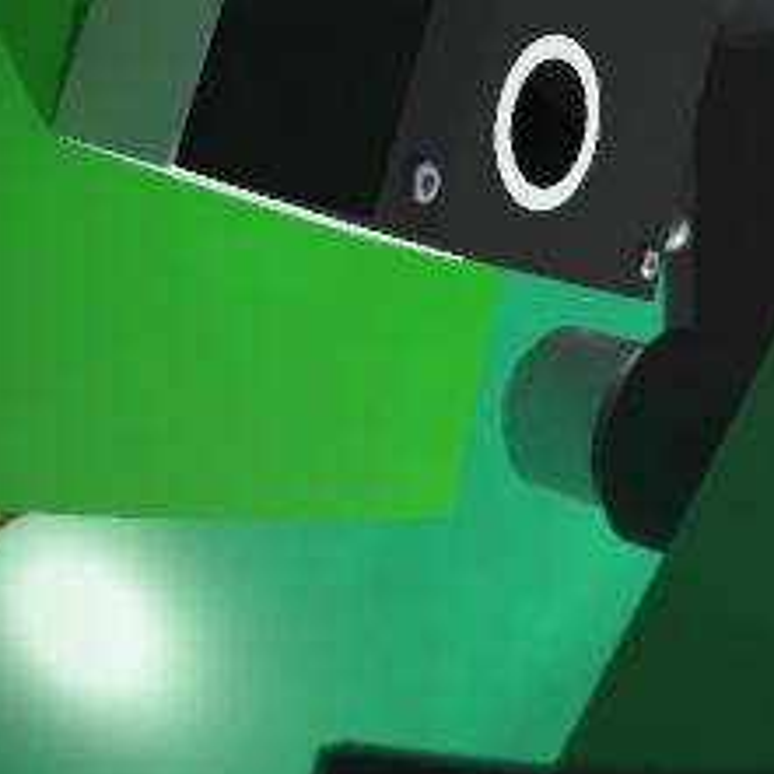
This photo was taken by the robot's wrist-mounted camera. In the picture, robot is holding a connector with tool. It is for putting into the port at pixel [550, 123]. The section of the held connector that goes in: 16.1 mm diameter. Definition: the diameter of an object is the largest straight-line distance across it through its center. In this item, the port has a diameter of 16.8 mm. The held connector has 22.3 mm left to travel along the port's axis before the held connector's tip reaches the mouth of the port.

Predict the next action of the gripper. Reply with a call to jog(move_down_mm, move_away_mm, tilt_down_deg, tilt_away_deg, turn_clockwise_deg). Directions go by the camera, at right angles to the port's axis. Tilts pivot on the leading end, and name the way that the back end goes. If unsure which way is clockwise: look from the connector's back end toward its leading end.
jog(-30.1, 24.5, 0, 0, 0)
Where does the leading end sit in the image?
(535, 400)
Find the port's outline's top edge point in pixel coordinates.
(564, 59)
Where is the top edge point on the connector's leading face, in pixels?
(546, 344)
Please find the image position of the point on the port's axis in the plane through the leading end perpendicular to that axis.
(704, 145)
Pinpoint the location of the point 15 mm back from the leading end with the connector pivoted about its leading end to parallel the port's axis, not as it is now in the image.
(671, 439)
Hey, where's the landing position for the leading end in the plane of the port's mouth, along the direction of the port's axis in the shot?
(371, 347)
